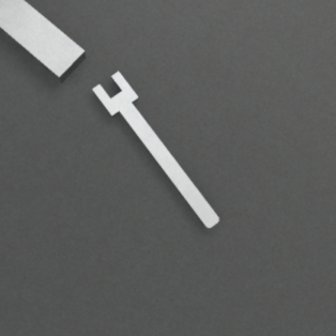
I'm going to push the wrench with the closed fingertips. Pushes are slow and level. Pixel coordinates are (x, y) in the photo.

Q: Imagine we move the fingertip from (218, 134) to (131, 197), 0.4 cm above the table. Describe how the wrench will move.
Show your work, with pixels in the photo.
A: In the photo, it goes mostly left.
The center of mass is at (152, 144).
The push's line passes below the center of mass.
Pushing left, below the center of mass, turns it clockwise.
Answer: It slides, and turns clockwise by about 40° (seen from above).
